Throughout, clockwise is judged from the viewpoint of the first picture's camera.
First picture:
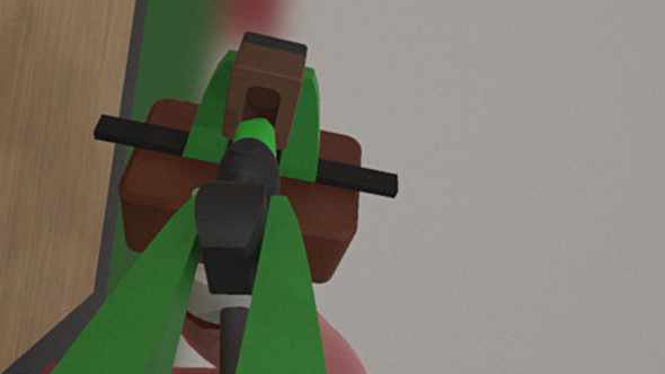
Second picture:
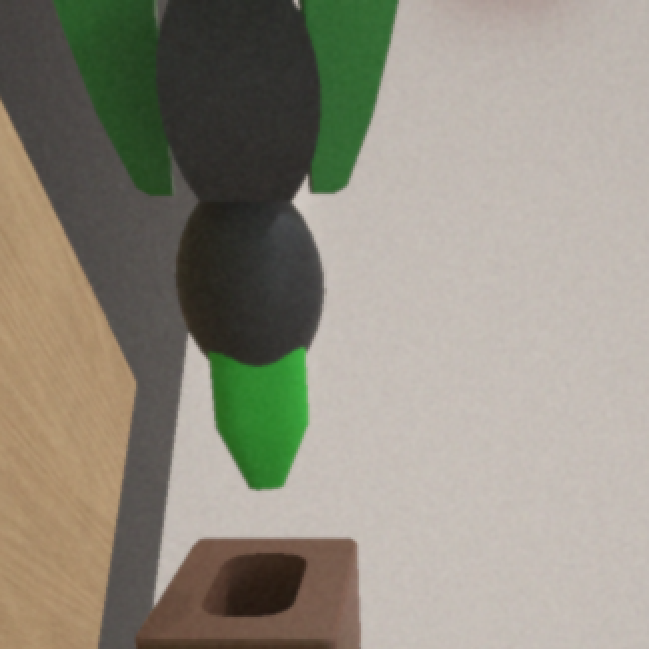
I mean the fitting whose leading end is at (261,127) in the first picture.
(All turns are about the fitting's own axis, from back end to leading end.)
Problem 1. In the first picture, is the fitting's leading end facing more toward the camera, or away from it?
Away
